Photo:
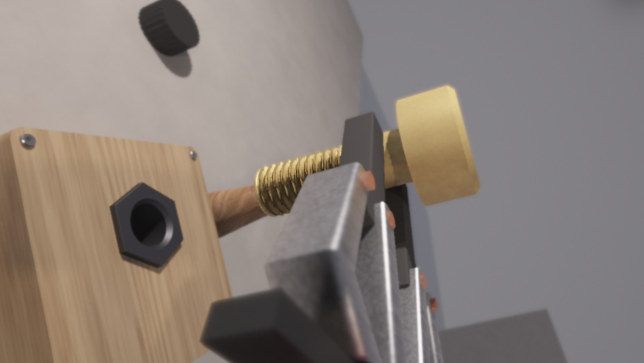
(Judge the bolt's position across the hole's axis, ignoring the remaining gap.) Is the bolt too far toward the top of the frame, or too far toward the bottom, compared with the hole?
Too far toward the bottom
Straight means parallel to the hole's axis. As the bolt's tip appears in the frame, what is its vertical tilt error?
Tip tilted up
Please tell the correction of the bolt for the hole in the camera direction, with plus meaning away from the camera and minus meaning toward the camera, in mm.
+24.0 mm
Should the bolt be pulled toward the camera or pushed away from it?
pushed
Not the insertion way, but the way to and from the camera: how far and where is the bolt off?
24.0 mm too close to the camera
